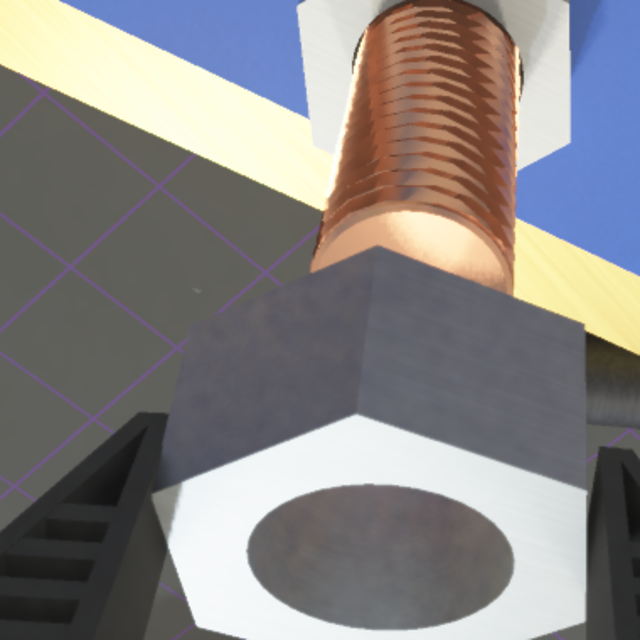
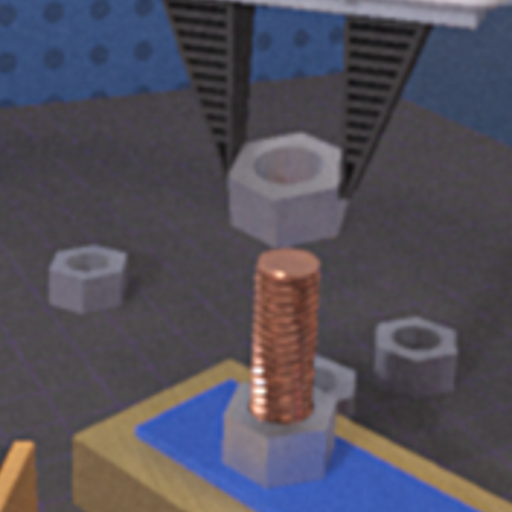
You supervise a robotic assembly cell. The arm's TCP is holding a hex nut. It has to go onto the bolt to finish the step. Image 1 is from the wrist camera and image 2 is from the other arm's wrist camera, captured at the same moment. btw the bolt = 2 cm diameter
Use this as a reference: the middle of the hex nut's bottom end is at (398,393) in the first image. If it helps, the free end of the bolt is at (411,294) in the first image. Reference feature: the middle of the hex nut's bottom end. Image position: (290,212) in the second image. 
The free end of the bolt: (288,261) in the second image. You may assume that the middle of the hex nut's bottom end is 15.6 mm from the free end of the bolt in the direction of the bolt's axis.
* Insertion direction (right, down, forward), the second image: [-0.05, 0.98, 0.20]
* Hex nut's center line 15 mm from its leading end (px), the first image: (384,540)
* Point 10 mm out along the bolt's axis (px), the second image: (289,230)
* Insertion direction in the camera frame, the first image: [-0.06, -0.54, 0.84]
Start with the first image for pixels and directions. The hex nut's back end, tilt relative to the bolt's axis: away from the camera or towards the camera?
Away
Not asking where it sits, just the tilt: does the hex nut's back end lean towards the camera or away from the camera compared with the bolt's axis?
Away
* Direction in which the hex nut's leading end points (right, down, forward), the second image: [0.02, 0.90, 0.43]
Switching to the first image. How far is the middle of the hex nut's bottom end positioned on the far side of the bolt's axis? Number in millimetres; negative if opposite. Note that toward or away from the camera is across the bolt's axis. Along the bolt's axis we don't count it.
0
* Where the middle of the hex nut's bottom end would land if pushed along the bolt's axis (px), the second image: (288,261)
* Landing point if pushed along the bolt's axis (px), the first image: (411,294)
